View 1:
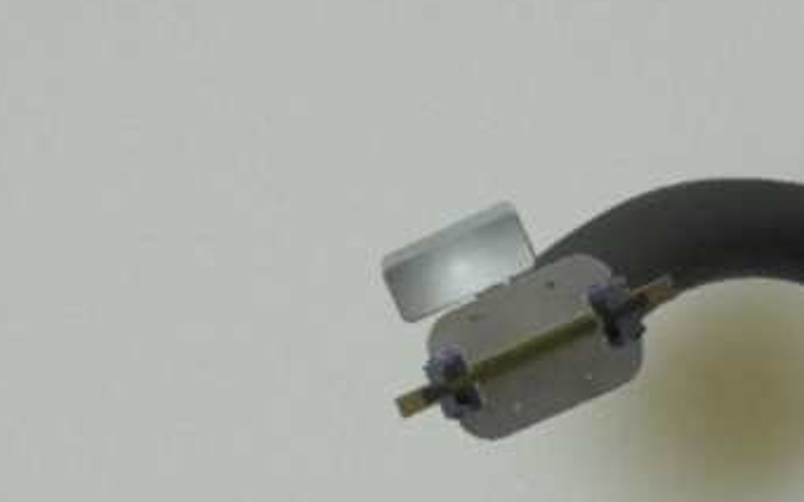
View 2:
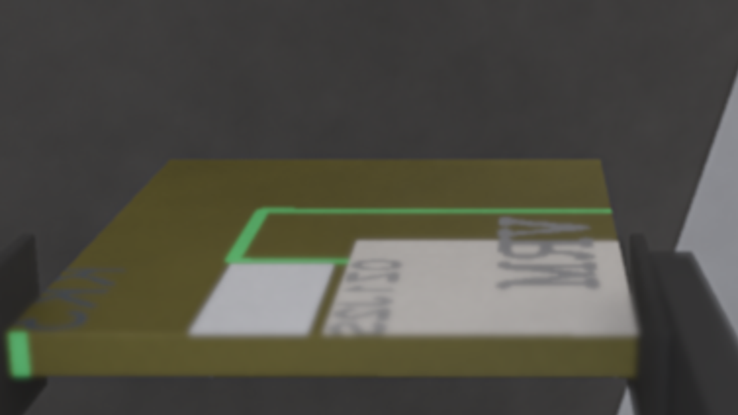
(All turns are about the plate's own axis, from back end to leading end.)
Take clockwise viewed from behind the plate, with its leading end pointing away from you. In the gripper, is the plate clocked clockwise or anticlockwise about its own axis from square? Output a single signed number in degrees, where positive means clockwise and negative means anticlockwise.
0
